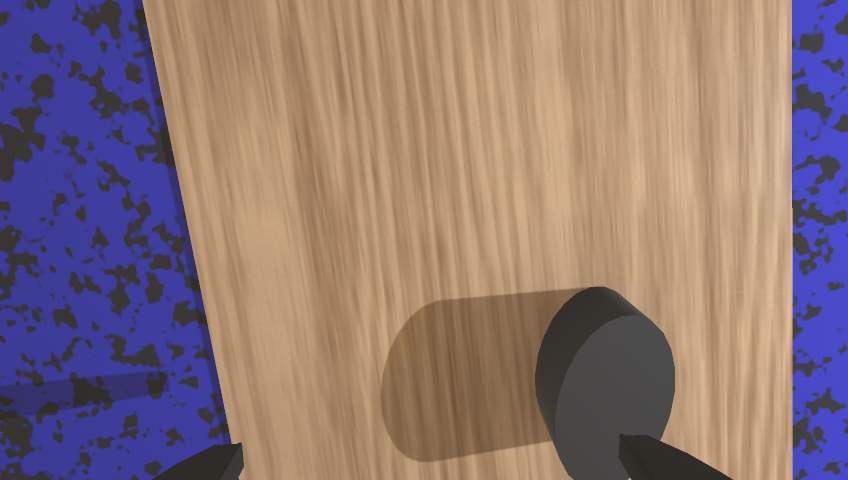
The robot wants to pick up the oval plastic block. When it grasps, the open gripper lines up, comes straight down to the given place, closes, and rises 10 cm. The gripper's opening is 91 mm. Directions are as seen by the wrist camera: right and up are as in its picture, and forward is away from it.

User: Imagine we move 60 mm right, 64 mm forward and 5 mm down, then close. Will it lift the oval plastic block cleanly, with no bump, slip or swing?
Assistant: Yes.
